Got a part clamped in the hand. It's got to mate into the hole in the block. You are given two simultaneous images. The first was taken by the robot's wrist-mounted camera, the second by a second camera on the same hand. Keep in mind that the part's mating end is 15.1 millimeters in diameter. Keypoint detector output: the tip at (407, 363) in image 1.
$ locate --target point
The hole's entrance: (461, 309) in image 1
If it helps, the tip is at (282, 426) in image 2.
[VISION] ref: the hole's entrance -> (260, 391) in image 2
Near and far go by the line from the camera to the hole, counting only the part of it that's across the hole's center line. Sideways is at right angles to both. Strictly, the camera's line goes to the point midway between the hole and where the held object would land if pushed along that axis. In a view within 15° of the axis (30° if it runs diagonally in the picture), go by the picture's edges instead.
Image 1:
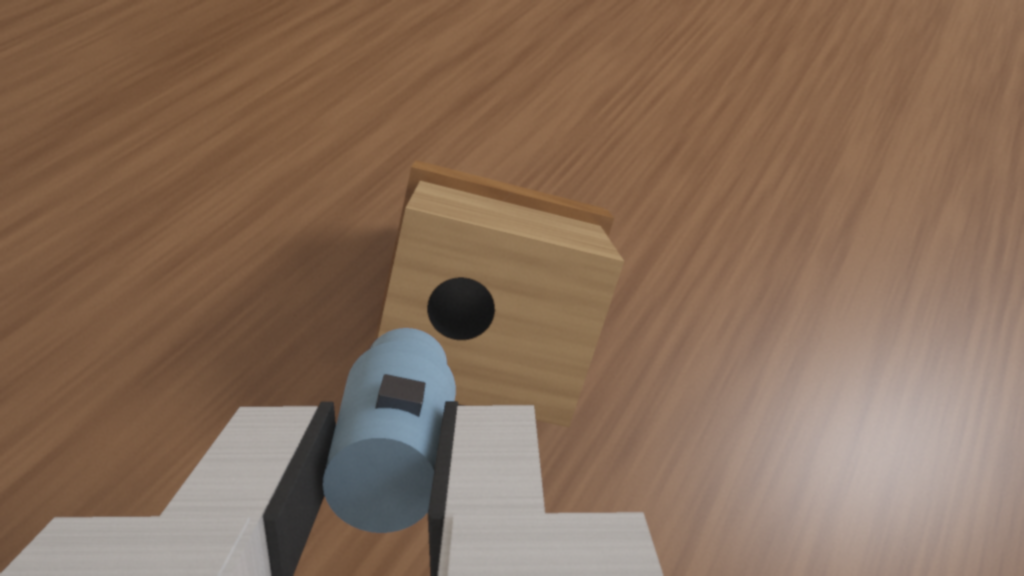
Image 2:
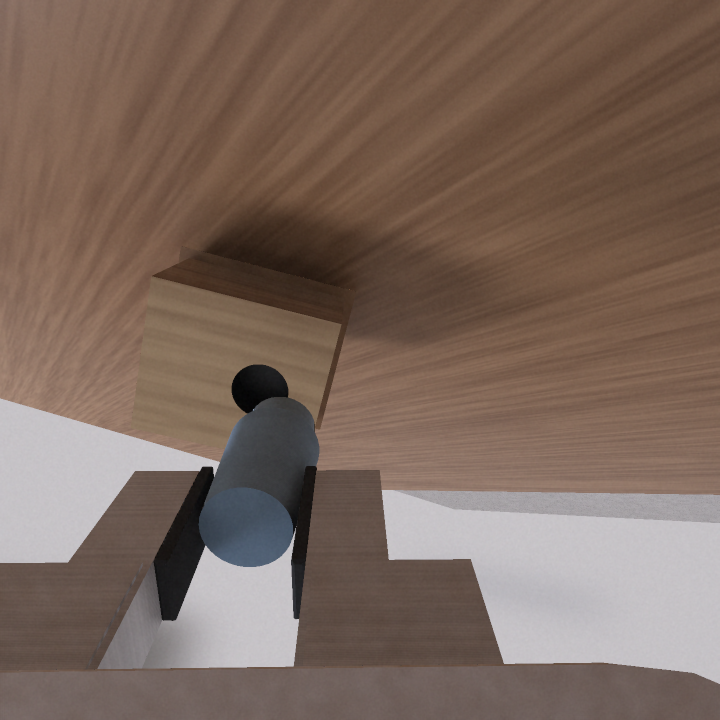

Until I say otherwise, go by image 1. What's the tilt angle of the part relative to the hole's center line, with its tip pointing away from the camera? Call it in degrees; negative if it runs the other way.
0
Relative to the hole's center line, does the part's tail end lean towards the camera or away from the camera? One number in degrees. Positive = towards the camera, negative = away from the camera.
0
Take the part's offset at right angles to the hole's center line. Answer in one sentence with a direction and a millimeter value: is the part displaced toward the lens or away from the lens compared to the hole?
It is displaced 3.1 mm away from the lens.
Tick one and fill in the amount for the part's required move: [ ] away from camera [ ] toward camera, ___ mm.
Toward camera, 3.1 mm
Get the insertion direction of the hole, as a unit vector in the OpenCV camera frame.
[-0.04, -0.32, 0.95]
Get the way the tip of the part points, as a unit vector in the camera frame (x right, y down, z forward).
[-0.06, -0.32, 0.95]
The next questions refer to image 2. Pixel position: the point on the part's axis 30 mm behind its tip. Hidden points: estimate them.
(255, 502)
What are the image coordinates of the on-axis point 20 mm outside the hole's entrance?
(245, 423)
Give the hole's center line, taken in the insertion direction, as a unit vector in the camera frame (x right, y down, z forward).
[0.00, -0.33, 0.94]
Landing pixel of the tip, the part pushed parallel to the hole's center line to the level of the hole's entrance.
(294, 386)
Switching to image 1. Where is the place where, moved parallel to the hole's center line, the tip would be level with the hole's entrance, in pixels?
(419, 315)
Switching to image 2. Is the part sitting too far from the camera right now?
No
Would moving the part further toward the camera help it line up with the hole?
No
